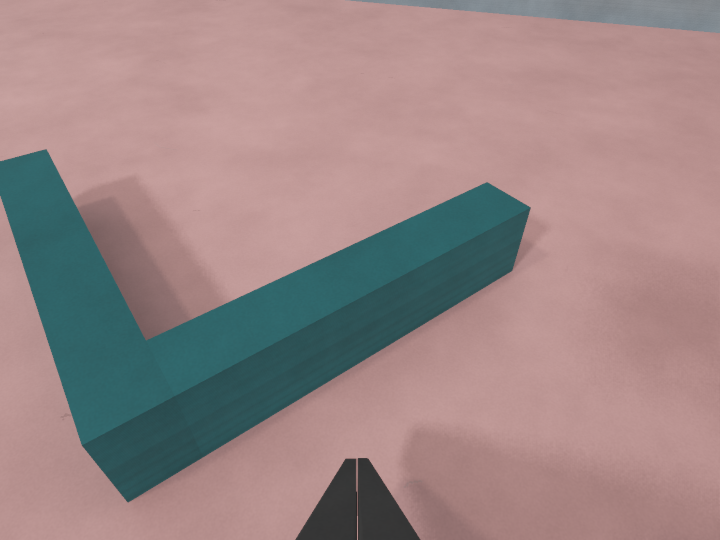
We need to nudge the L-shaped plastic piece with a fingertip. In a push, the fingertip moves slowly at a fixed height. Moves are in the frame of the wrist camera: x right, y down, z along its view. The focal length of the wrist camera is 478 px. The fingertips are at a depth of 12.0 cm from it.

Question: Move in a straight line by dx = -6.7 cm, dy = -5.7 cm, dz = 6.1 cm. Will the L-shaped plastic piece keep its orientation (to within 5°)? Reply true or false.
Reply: true

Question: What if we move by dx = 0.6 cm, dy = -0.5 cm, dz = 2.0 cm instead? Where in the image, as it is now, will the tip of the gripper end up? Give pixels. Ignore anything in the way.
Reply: [377, 426]

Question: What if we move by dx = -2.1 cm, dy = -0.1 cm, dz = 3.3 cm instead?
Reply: [292, 425]

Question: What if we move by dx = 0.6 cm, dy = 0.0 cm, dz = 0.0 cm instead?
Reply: [382, 472]

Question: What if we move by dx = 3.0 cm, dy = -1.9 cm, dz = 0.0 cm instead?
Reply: [475, 396]
